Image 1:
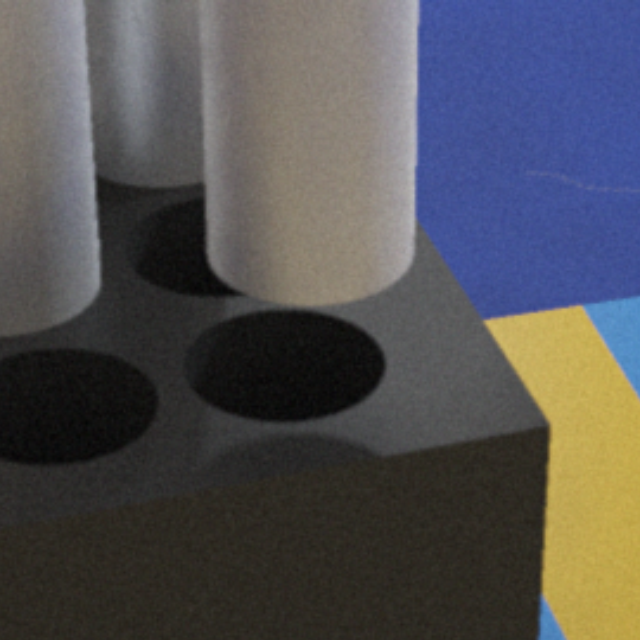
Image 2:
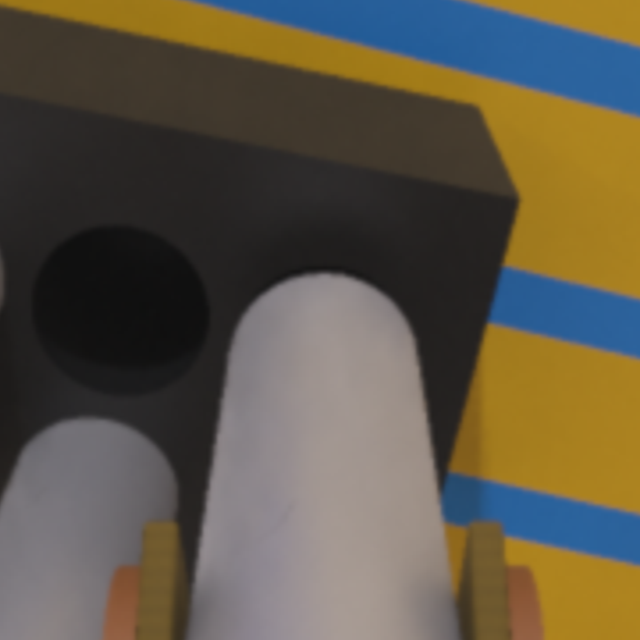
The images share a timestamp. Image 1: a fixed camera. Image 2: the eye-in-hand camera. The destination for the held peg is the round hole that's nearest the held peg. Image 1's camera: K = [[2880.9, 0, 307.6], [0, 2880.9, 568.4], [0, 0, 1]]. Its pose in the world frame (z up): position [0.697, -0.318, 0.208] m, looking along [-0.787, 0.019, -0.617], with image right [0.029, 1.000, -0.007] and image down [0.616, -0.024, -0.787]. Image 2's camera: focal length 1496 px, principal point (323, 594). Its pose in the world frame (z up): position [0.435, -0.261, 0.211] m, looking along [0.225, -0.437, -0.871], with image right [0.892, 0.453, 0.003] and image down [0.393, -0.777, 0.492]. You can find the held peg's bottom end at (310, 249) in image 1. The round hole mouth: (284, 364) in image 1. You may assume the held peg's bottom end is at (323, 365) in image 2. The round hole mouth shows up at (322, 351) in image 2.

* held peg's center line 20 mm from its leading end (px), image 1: (309, 63)
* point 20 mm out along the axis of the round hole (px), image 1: (281, 187)
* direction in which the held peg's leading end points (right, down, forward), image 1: [0.01, 0.79, 0.61]
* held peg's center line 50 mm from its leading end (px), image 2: (323, 599)
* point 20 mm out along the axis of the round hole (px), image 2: (323, 420)
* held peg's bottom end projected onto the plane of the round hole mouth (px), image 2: (323, 326)
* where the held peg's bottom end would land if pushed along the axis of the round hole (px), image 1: (311, 356)
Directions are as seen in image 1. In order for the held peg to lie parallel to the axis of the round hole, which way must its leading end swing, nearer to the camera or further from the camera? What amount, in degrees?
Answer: 0°
